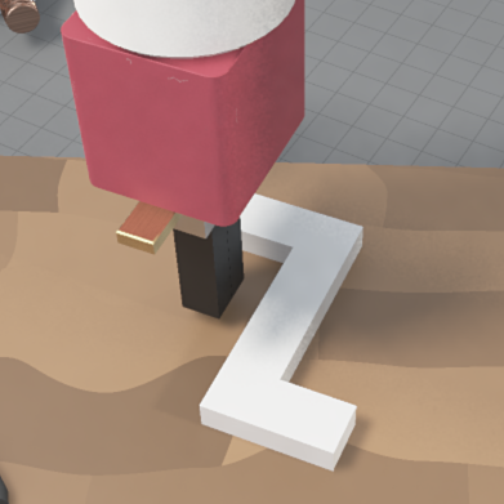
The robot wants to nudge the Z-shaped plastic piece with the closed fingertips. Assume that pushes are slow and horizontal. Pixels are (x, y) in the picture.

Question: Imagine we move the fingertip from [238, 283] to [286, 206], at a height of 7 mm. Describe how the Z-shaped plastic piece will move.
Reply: It slides, and turns clockwise by about 10° (seen from above).
